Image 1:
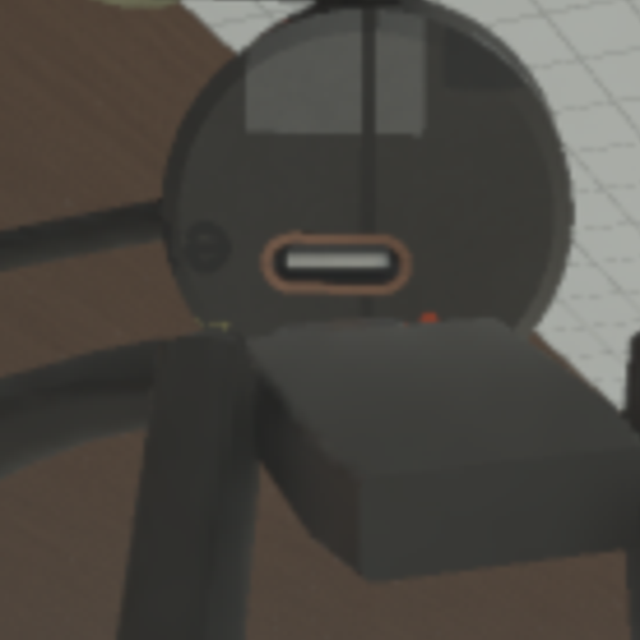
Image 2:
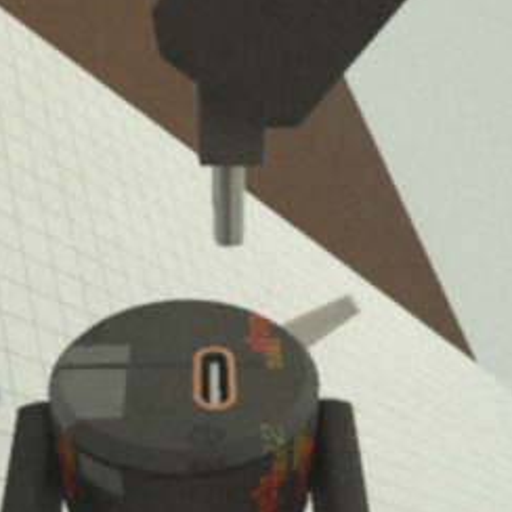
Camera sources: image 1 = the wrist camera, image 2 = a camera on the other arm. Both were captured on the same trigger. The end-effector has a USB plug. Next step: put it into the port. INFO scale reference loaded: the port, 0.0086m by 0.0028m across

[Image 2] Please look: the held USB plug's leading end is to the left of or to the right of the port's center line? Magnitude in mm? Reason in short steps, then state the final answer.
Leading end at (227, 238), port at (214, 377)
Gap along the axis ≈ 14.9 mm
Pushed straight in, it lands at (226, 369)
Its miss has a component of 12.1 px to the right
Scale that way ≈ 10.08 px/mm
Offset = 12.1 / 10.08 = 1.2 mm
=> 1.2 mm right

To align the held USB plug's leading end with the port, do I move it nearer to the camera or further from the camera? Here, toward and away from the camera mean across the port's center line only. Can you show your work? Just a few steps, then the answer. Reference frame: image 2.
Image 2: leading end at (227, 238), port at (214, 377)
Image 1: leading end at (337, 340), port at (336, 263)
Let g be the gap along the axis, d the offset away from image 2's camera, and s the offset to the right in image 2
s ≈ 1.2 mm
In image 2 it looks 12.4 mm out along the axis: 0.79 g + 0.62 d - 0.01 s = 12.4
In image 1 it looks 1.5 mm across the axis (right is positive): 0.96 d + 0.28 s = 1.5
Solving: g = 14.8 mm, d = 1.2 mm
=> Nearer

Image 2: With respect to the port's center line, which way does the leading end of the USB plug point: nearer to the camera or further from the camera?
Nearer

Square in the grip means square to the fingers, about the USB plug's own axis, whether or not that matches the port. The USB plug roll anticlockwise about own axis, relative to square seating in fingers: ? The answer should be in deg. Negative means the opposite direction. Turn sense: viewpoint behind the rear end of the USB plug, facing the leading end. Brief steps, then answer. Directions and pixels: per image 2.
Across its leading end, its midline runs from (213, 238) to (241, 238)
Square in the fingers, that would run from (213, 238) to (241, 238)
So it's rolled about 0°
=> 0

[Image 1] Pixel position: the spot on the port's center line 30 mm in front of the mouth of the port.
(293, 394)

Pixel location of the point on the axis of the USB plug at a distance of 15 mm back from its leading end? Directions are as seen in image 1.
(411, 414)

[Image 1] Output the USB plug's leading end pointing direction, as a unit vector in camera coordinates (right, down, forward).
[-0.33, -0.17, 0.93]

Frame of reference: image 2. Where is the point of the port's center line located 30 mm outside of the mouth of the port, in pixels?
(213, 74)

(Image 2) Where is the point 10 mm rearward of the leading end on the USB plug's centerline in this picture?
(227, 123)

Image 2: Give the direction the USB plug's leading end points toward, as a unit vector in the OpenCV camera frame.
[0.01, 0.95, 0.30]

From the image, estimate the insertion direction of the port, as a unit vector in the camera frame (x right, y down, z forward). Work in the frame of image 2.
[0.02, 0.81, 0.59]

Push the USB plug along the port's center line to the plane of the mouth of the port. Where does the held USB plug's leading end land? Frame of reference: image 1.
(353, 282)

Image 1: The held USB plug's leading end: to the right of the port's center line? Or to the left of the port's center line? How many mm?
1.1 mm right

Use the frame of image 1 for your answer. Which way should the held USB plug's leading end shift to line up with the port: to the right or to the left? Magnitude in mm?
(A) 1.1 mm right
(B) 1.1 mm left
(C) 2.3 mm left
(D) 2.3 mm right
B

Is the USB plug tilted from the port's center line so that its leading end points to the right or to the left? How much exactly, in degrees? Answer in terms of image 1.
18° left

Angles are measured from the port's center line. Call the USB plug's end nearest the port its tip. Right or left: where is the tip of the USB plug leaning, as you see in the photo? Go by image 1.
left

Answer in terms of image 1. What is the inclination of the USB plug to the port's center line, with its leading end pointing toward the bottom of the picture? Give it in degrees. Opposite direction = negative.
0
